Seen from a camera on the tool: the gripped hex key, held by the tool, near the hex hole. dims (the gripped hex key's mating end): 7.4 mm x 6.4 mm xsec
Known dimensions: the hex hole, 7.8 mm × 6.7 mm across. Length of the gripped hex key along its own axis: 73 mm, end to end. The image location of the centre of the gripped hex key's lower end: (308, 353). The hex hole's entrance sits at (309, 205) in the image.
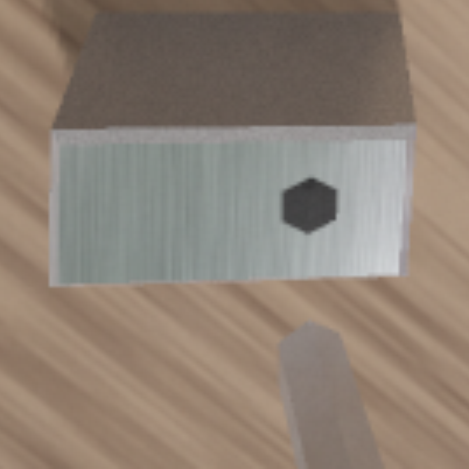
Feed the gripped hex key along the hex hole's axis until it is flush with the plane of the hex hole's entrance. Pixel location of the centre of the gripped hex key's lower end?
(309, 209)
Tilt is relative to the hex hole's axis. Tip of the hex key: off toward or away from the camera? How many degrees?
Away, 9°
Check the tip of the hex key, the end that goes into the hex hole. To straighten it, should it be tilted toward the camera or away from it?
Toward the camera
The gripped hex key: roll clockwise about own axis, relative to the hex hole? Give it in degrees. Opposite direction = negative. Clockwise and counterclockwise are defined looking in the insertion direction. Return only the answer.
-2
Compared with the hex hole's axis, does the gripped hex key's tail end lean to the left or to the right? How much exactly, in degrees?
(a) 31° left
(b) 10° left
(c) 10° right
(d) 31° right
c
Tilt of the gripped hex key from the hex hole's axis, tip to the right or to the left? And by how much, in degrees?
Left, 10°
